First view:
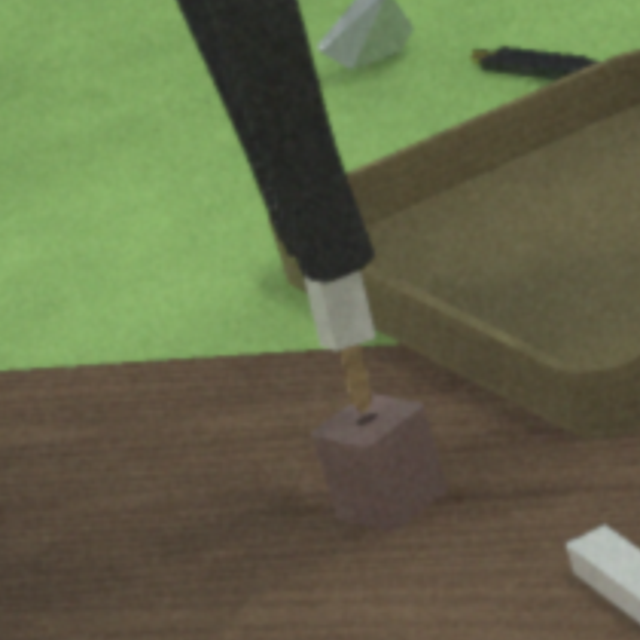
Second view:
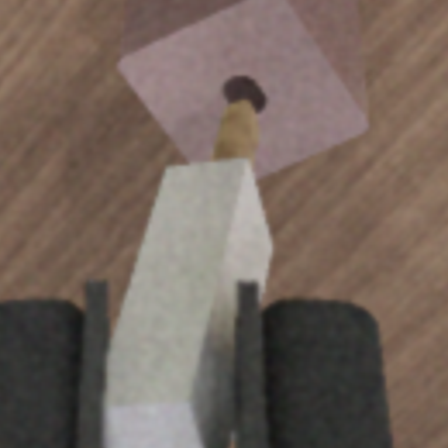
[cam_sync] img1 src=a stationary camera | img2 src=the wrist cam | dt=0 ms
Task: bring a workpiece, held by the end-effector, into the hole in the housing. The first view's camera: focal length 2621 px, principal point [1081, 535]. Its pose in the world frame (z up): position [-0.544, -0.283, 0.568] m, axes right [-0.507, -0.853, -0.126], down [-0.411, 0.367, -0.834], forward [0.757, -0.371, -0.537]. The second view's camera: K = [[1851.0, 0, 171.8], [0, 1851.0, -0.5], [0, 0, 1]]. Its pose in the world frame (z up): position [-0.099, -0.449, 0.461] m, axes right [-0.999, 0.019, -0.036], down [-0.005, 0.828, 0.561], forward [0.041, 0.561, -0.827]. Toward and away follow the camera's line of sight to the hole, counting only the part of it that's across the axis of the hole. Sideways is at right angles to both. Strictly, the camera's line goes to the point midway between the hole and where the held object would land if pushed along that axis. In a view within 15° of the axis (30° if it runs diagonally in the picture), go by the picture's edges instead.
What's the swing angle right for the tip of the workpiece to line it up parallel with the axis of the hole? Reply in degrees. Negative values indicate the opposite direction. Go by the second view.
-7.7
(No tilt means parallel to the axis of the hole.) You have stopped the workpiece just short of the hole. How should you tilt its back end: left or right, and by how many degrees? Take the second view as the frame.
Right, 7.7°
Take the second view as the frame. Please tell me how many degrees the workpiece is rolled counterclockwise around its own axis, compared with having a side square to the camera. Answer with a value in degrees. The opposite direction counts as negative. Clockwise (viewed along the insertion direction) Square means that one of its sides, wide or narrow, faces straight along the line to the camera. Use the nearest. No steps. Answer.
25.6
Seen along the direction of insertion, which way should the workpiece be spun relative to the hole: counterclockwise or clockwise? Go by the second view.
It should be spun counterclockwise.
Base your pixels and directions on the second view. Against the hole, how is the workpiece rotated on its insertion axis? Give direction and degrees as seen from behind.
Clockwise 16.1°
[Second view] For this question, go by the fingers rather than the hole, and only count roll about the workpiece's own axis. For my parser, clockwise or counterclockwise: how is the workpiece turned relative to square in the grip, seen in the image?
counterclockwise
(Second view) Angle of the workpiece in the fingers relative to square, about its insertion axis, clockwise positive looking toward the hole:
-14.3°
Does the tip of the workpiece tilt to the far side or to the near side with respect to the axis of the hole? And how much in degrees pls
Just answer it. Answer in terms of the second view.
Far side, 5.4°
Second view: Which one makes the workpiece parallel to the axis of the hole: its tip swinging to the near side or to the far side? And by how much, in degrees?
Near side, 5.4°
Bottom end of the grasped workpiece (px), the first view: [364, 410]
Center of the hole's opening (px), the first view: [366, 419]
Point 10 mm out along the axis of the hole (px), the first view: [352, 372]
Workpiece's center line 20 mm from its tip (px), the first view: [340, 308]
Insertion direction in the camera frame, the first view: [0.13, 0.83, 0.54]
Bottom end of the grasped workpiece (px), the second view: [245, 109]
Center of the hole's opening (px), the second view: [244, 95]
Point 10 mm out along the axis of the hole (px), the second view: [244, 174]
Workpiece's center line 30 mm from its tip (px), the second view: [182, 349]
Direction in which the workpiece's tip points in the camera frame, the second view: [0.17, -0.48, 0.86]
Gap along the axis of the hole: 1.9 mm
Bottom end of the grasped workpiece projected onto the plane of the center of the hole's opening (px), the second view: [245, 95]
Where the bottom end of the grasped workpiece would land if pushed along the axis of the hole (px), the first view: [366, 419]
